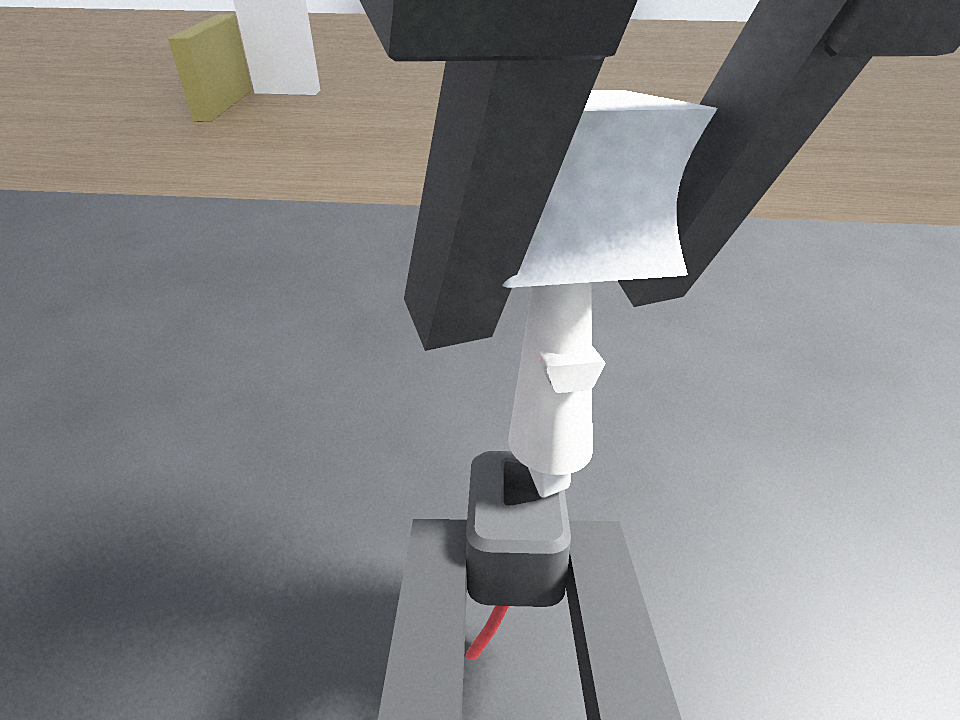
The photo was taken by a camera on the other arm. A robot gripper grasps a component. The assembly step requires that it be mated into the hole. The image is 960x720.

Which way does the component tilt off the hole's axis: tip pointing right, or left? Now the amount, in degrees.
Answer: 0 deg
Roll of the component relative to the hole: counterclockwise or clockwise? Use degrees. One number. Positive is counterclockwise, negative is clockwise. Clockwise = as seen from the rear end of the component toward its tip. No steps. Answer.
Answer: 13
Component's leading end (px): [547, 475]
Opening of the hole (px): [522, 480]
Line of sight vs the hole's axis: 50 deg
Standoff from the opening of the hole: 1.6 mm
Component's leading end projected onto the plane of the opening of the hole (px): [547, 481]
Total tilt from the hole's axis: 0 deg
